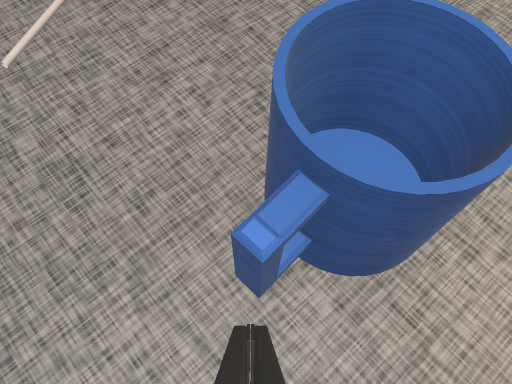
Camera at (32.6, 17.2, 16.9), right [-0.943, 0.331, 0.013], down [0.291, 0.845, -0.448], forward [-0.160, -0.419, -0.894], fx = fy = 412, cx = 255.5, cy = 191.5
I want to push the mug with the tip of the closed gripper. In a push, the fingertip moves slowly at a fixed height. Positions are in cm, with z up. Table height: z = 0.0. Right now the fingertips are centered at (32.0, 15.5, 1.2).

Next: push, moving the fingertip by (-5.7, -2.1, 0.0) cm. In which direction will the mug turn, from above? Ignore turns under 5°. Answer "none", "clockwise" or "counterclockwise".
counterclockwise
